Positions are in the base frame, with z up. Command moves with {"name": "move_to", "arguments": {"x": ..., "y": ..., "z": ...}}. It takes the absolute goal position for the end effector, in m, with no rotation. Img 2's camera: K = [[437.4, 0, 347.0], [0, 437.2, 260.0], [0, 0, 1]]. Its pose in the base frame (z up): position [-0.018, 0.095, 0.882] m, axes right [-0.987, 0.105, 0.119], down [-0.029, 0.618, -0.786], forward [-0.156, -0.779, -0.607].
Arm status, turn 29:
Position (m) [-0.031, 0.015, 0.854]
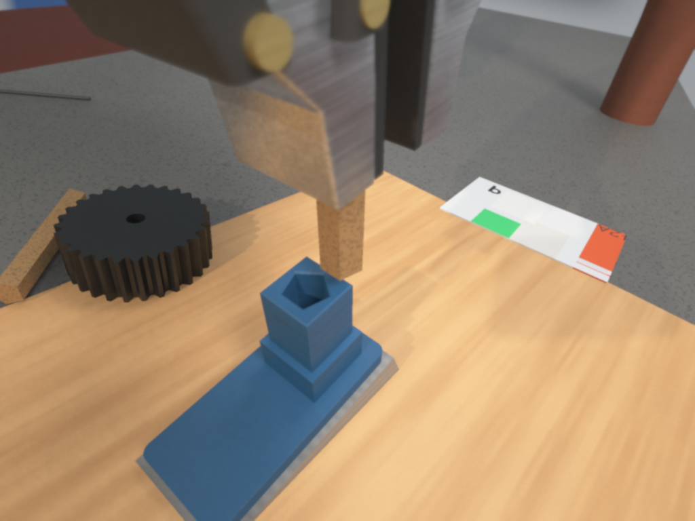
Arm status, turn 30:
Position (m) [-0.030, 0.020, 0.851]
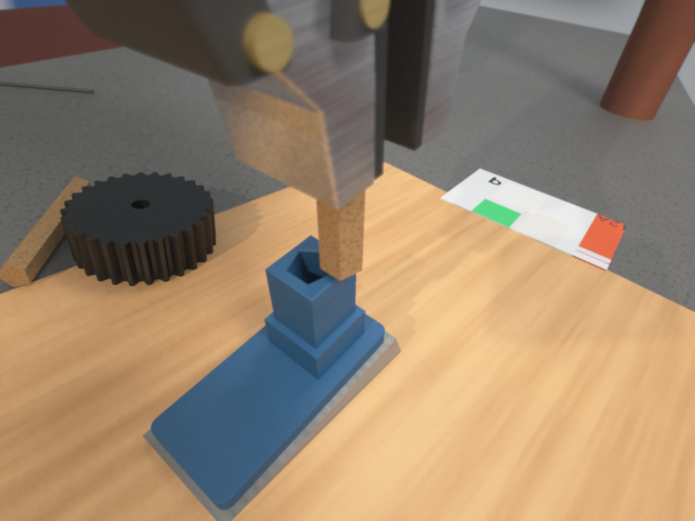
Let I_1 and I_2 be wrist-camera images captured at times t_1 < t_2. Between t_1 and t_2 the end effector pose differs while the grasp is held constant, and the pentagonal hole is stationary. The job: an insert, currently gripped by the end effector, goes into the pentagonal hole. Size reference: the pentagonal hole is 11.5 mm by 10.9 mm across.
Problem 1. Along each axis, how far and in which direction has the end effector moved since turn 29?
[0.001, 0.005, -0.003]

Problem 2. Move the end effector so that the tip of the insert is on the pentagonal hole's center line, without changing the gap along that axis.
{"name": "move_to", "arguments": {"x": -0.023, "y": 0.017, "z": 0.850}}
